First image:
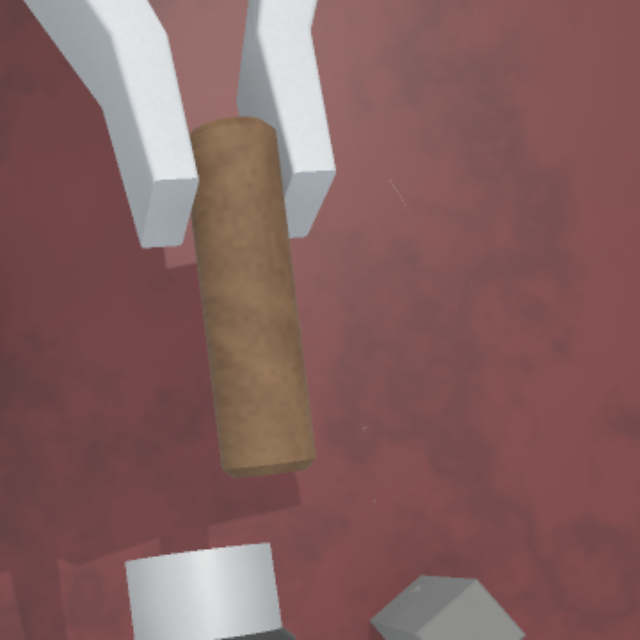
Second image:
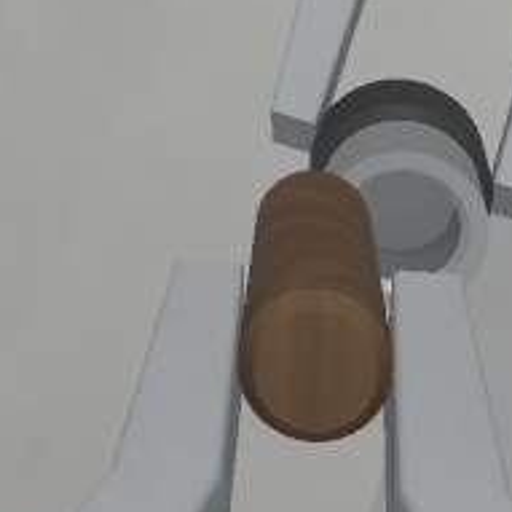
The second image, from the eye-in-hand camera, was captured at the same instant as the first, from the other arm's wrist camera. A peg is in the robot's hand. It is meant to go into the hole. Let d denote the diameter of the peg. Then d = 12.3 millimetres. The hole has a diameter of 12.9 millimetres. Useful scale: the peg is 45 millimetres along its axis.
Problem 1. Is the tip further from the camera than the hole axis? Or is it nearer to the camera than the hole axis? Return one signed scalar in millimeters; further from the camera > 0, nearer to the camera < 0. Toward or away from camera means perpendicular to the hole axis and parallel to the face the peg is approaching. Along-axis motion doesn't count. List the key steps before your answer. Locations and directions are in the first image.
The first image: tip at [270, 473], hole at [197, 552]
The second image: tip at [313, 223], hole at [403, 232]
Let g be the gap along the axis, d the offset away from the first image's camera, and s the offset to the right in the first image
s ≈ 10.8 mm
In the first image it looks 9.0 mm out along the axis: 1.0 g - 0.03 d = 9.0
In the second image it looks -1.5 mm out along the axis: 0.38 g + 0.86 d - 0.35 s = -1.5
Solving: g = 9.0 mm, d = -1.3 mm
Answer: -1.3
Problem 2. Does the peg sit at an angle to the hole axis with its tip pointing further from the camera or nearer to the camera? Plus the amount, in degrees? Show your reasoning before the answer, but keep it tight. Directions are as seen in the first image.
Tip at [270, 473]
30 mm back along its center line: [242, 244]
If it were straight, that would be at [238, 253]
The difference has a component of 9.9 px nearer to the camera
At about 2.4 px/mm, that's 9.9 / 2.4 = 4.1 mm
Its tail end leans asin(4.1 / 30) = 8° that way, so its tip points further from the camera
Answer: 8 deg further
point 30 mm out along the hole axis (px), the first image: [168, 331]
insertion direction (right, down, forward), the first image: [0.13, 0.98, -0.14]
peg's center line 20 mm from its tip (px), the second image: [314, 277]
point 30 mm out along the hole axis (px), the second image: [415, 357]
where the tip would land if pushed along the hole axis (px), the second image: [314, 193]
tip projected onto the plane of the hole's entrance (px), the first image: [280, 541]
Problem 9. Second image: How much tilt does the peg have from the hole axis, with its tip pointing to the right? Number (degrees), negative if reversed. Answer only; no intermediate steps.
-2
